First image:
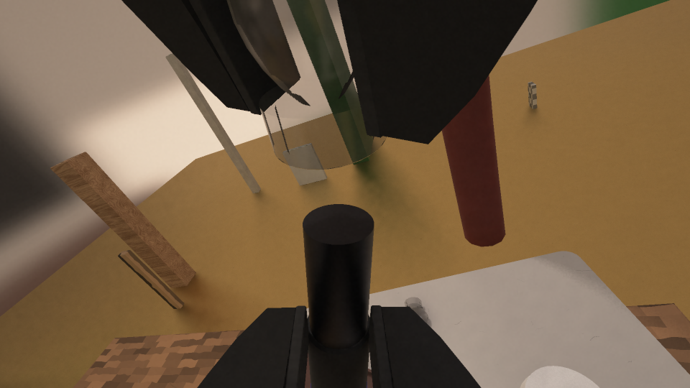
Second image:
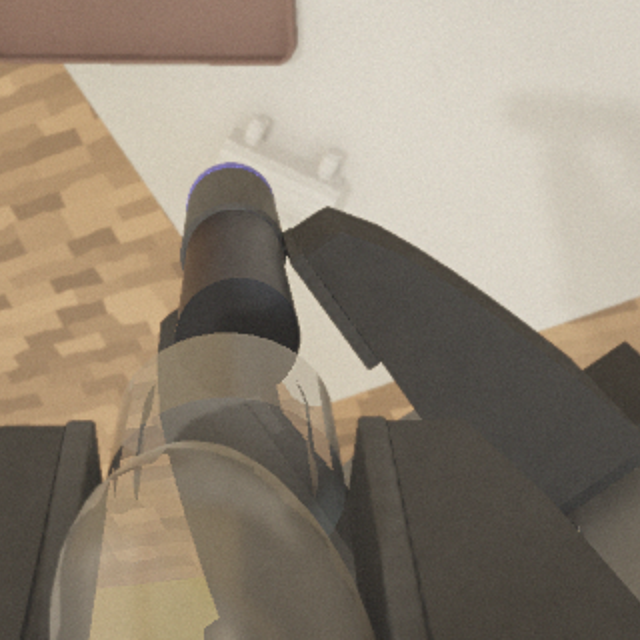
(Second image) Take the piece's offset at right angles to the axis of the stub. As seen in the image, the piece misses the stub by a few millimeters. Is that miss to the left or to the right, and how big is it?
To the left, 1.5 mm
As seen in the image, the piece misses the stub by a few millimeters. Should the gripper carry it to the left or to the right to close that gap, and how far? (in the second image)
To the right, 1.5 mm
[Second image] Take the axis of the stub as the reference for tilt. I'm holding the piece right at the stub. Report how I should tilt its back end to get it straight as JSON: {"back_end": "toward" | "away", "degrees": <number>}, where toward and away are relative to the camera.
{"back_end": "toward", "degrees": 13}
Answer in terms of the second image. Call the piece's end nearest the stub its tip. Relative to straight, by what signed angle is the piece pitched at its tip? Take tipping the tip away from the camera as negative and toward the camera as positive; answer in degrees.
+13°
